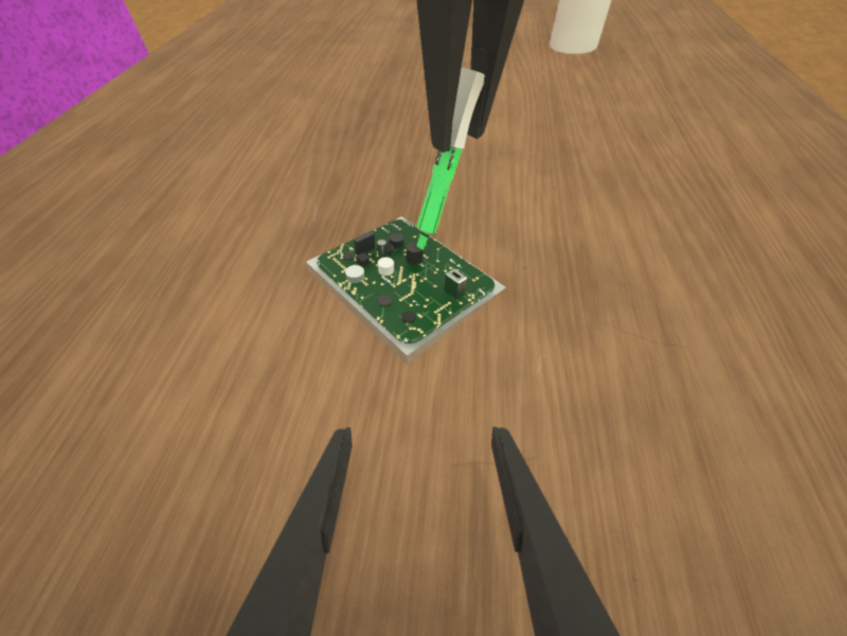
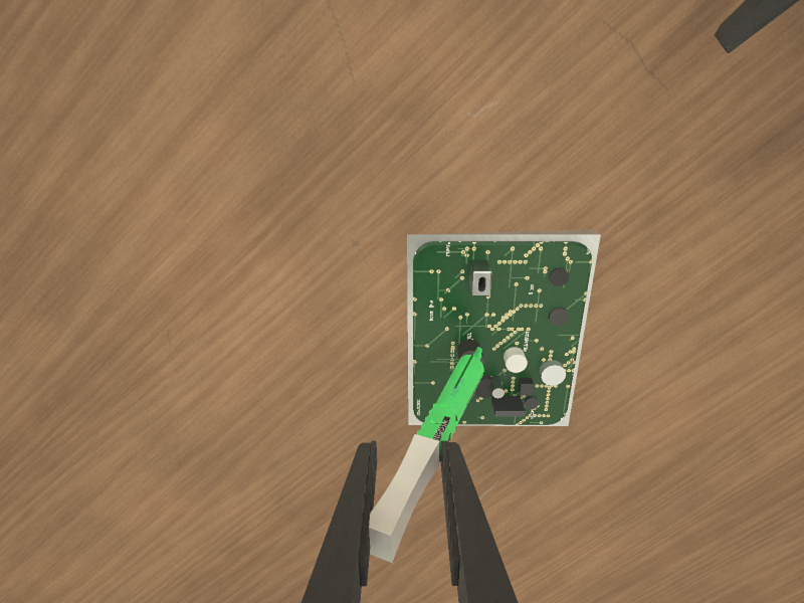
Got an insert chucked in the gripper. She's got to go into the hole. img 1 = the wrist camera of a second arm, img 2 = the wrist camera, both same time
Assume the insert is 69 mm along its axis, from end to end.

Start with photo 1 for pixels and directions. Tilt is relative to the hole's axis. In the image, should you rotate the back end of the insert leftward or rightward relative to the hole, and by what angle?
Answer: Leftward, 13°

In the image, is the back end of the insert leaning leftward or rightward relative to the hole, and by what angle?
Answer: Rightward, 13°

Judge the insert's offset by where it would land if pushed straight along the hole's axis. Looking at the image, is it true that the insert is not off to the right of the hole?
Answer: Yes

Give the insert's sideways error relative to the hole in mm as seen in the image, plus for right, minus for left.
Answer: -16 mm

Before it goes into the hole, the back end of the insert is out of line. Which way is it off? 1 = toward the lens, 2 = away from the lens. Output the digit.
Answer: 2

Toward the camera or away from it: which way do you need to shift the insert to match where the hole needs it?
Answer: Toward

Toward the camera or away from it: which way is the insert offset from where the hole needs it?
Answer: Away
